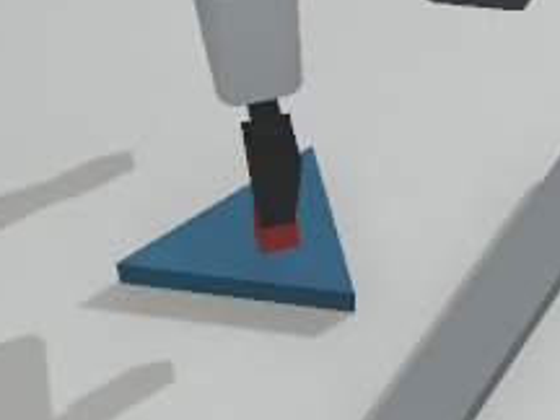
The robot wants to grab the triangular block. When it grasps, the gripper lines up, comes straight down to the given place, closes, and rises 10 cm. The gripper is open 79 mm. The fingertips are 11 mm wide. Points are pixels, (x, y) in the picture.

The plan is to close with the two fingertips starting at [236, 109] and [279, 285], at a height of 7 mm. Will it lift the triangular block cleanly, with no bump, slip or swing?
No.
